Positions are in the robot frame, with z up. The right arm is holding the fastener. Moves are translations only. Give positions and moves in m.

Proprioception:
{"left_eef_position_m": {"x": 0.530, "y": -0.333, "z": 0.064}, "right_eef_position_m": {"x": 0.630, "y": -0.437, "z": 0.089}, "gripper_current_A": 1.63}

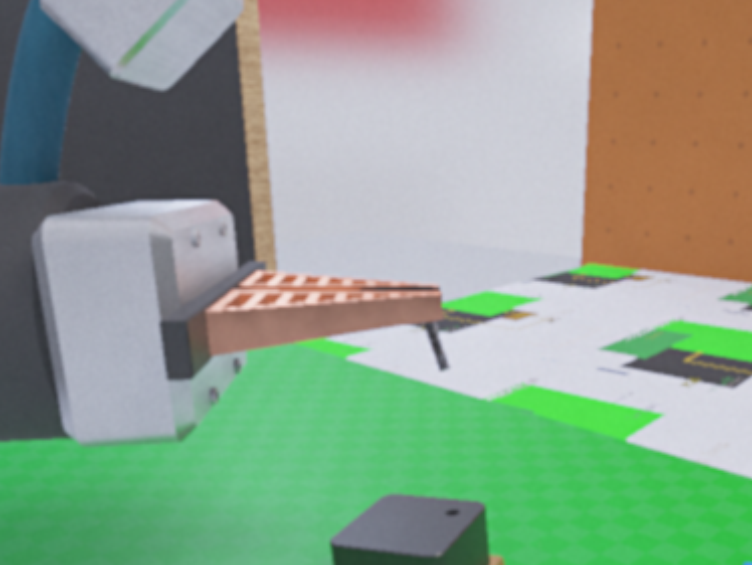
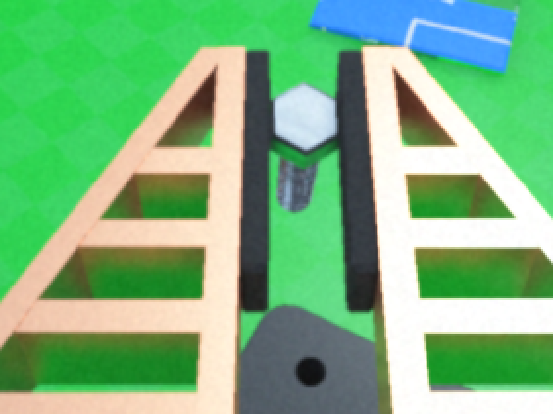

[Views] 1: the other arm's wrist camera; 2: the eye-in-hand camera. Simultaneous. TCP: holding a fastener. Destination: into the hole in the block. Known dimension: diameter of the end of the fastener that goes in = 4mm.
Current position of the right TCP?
{"x": 0.630, "y": -0.437, "z": 0.089}

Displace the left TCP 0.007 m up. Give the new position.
{"x": 0.530, "y": -0.333, "z": 0.071}
